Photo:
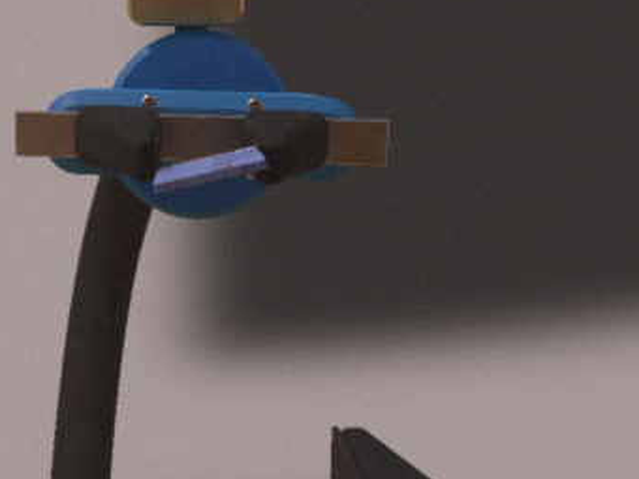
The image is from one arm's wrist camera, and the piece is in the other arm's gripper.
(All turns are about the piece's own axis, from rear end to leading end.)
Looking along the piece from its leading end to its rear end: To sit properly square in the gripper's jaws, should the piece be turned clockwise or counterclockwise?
Clockwise

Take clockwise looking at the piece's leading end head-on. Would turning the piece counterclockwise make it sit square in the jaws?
No

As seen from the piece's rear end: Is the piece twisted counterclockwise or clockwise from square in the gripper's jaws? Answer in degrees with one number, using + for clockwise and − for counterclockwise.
14

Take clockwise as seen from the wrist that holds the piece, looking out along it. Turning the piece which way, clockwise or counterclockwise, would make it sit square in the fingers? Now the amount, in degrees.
14° counterclockwise
